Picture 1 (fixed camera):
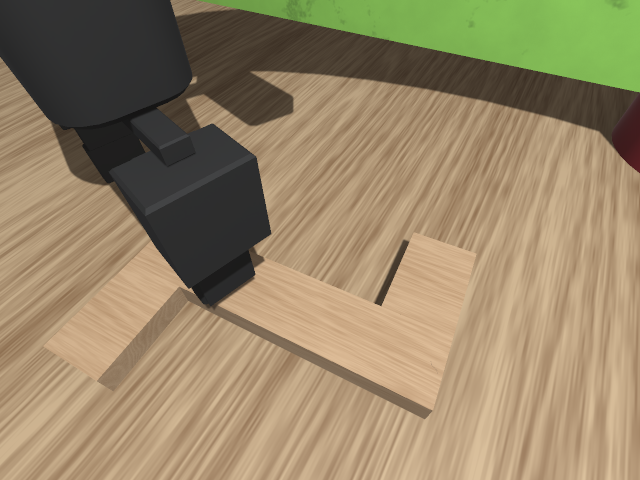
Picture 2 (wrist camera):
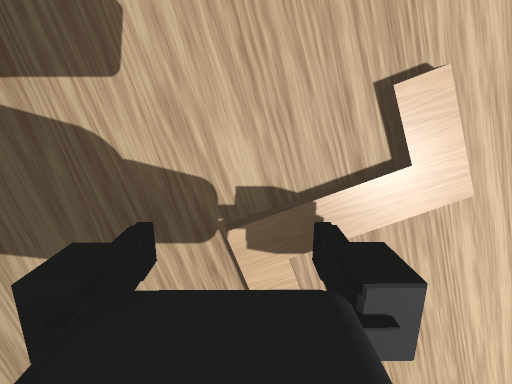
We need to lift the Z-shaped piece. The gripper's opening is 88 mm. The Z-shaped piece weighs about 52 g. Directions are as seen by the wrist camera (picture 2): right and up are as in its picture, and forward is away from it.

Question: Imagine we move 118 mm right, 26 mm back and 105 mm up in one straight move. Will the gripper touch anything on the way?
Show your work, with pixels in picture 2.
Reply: Path of the gripper's tip: (234, 242) to (484, 27)
Height above the table: 21 mm to 21 mm
Nothing is in the way.
Answer: No.

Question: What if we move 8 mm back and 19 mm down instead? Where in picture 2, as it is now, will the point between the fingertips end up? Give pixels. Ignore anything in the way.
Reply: (233, 280)

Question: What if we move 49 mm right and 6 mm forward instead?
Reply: (319, 240)
